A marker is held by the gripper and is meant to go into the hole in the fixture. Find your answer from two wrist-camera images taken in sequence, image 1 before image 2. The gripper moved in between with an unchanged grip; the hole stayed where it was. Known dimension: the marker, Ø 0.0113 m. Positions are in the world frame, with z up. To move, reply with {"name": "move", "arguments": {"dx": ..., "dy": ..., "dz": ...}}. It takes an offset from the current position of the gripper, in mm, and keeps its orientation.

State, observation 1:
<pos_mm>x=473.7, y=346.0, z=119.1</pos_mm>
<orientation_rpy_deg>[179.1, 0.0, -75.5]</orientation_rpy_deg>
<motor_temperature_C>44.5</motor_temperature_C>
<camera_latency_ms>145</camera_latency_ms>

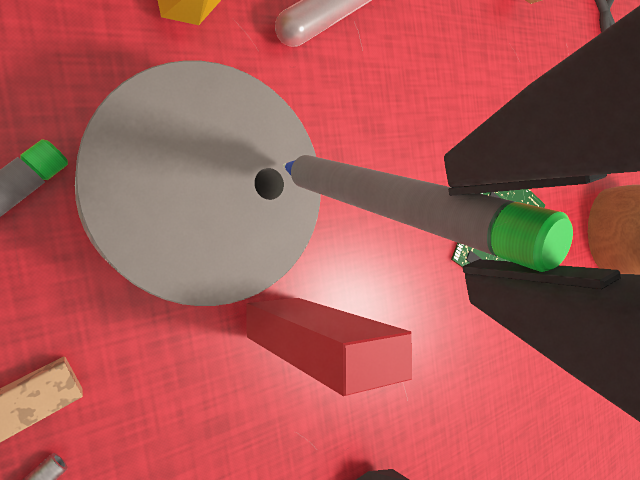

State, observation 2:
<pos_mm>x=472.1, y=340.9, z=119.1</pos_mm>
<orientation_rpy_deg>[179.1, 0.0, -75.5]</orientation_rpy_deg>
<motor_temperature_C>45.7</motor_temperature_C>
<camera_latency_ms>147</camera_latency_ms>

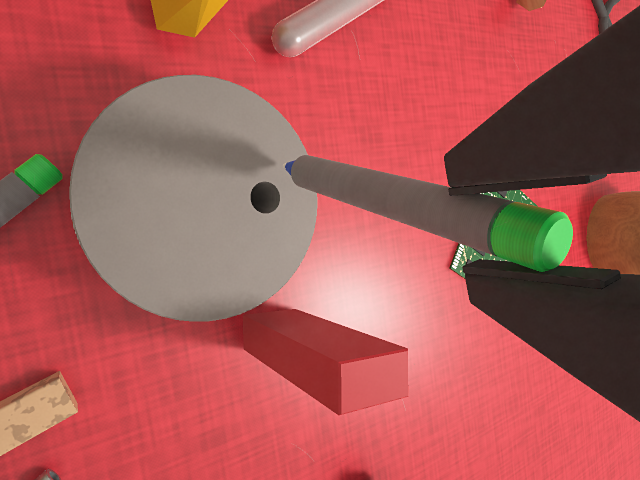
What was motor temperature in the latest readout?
45.7 C
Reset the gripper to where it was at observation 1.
{"name": "move", "arguments": {"dx": 1.6, "dy": 5.1, "dz": 0.0}}
